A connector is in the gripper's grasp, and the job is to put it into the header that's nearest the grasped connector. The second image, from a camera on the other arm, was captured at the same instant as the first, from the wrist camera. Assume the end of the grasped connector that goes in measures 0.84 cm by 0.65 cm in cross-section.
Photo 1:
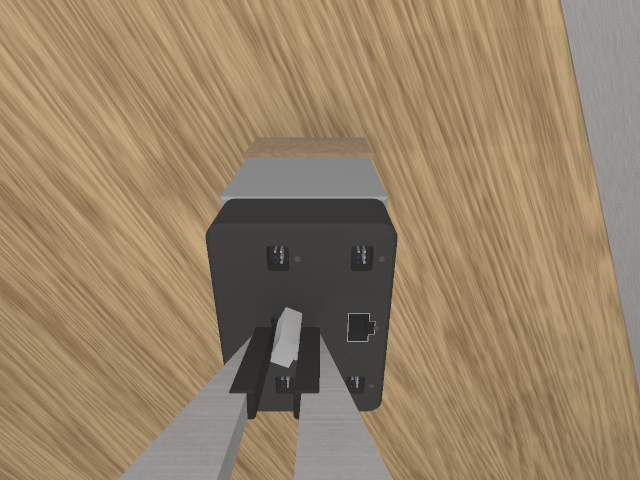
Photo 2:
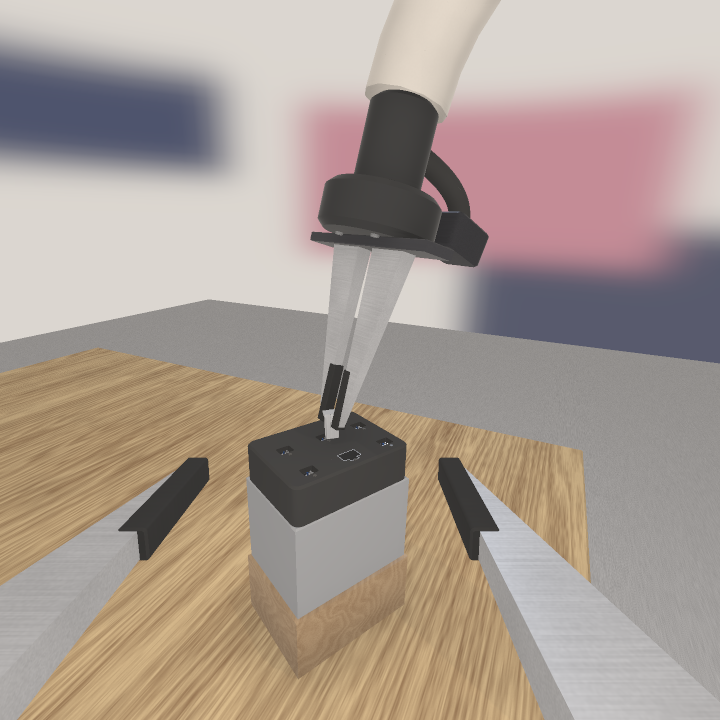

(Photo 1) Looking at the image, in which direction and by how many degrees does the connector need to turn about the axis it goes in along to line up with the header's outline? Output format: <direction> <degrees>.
counterclockwise 24.7
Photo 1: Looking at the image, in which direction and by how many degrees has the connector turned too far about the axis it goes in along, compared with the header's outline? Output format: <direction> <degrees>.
clockwise 24.7
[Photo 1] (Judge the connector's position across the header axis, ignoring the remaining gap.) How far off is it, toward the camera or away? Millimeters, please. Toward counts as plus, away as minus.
+4.8 mm
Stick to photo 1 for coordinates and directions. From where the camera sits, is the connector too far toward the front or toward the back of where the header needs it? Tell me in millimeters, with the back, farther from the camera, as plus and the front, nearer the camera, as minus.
-4.8 mm
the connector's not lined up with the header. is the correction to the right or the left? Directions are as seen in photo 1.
to the left
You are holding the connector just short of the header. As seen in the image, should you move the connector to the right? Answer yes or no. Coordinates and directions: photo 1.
No
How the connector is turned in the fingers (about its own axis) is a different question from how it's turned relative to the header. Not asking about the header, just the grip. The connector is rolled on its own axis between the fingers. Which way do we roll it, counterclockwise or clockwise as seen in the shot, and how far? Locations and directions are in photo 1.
Counterclockwise, 24.6°
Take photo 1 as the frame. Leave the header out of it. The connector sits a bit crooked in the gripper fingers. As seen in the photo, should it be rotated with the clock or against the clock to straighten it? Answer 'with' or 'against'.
against
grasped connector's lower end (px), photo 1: (289, 318)
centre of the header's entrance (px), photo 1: (281, 327)
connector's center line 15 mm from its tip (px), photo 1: (285, 348)
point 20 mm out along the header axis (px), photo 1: (275, 368)
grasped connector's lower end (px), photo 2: (332, 436)
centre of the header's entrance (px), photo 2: (323, 436)
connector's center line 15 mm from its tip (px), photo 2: (331, 415)
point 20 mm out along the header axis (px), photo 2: (323, 408)
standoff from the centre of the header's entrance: 0.3 mm
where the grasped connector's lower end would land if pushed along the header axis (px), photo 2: (332, 436)
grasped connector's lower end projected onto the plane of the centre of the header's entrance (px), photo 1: (289, 317)
